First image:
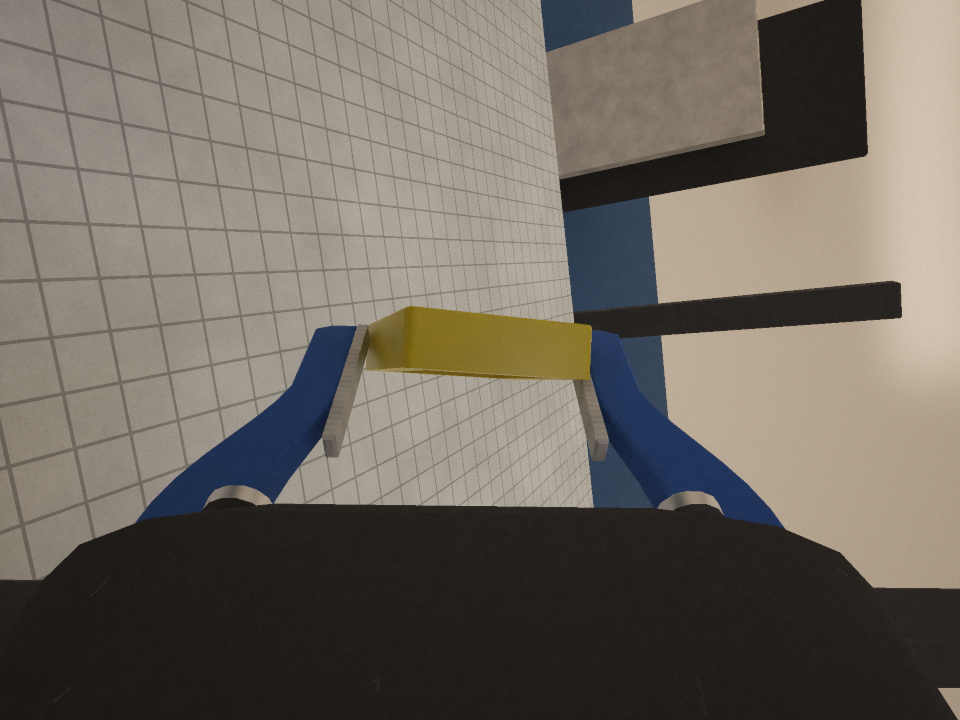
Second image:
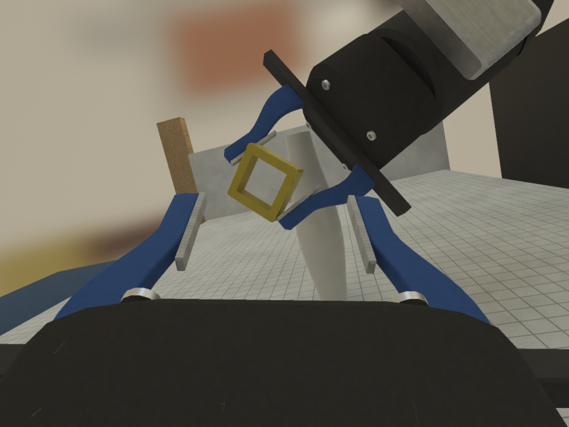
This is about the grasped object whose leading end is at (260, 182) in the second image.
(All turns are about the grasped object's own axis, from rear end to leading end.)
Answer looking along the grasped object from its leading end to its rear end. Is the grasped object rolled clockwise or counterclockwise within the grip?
Counterclockwise
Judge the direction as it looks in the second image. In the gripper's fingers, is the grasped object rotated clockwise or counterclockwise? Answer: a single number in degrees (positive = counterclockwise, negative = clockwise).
20.0
